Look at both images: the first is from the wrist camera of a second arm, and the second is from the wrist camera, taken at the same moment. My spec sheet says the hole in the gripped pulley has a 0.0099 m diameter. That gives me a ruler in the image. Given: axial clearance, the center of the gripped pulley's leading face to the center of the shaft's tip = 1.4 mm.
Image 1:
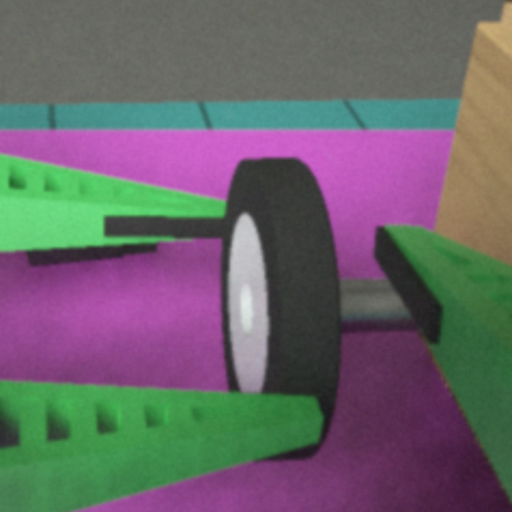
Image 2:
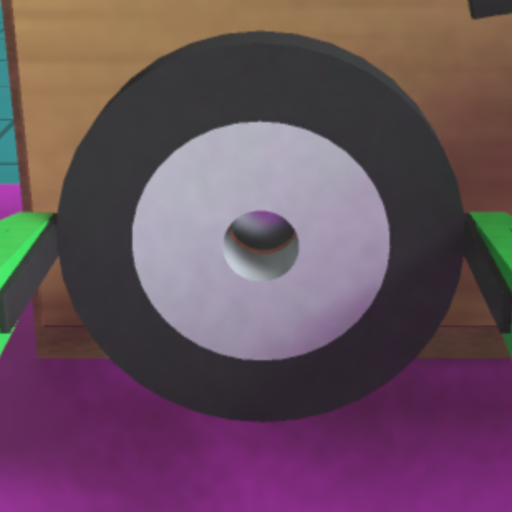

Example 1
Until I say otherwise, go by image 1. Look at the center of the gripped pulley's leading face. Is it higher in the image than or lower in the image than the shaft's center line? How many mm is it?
higher, 0.1 mm
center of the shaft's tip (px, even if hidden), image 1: x=306, y=307
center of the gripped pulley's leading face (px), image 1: x=298, y=306
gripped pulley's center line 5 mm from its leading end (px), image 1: x=270, y=307
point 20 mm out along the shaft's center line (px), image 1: x=193, y=310
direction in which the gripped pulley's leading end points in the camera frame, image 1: [1.00, -0.02, 0.10]
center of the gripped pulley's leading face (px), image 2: x=262, y=221
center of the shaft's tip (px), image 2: x=263, y=218
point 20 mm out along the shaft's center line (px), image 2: x=258, y=276
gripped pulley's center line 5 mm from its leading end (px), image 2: x=261, y=234
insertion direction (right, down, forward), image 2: [0.00, -0.36, 0.93]
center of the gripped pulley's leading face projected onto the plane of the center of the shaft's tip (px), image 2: x=263, y=217
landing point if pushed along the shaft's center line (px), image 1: x=306, y=306
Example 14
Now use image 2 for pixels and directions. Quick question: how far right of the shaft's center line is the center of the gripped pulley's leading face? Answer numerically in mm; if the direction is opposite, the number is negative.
0.0
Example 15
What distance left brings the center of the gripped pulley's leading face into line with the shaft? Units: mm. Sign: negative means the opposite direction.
0.0
